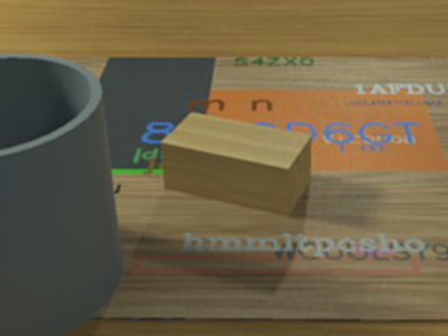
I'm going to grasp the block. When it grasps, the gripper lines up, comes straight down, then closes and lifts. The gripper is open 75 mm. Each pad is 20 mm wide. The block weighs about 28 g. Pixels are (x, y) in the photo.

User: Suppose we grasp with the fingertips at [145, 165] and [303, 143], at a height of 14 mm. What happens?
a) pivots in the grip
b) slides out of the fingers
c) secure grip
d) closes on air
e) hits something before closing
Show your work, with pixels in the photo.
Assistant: Way in: clear.
The fingers overlap it by 11 mm from their tips.
Width at the pads: 61 mm
Once gripped, the pads press on it about 5° from head-on.
Weight: about 28 g
Center of mass: [237, 162], 8 mm horizontally from the middle of where it's gripped
The pads can hold that.
Answer: c
